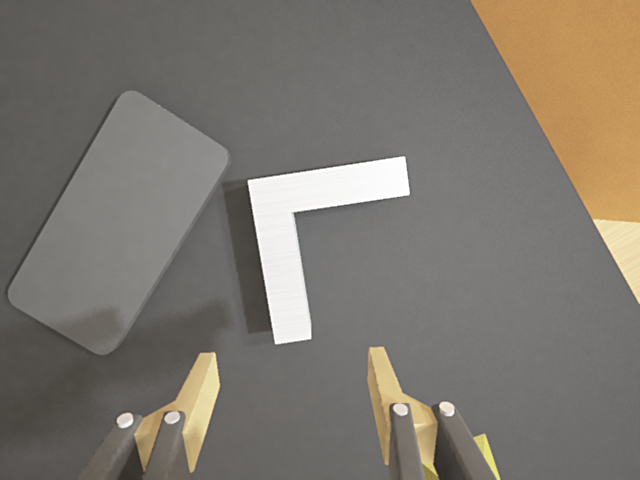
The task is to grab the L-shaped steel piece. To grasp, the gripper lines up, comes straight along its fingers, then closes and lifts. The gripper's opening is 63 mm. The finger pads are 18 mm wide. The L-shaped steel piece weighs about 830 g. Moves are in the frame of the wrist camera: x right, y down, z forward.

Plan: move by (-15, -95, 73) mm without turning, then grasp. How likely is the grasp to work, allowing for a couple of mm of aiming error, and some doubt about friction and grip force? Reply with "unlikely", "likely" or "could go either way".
unlikely

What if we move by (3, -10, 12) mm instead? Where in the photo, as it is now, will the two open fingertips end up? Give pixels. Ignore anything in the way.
(231, 339) and (372, 335)

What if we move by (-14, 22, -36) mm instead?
(146, 474) and (339, 467)
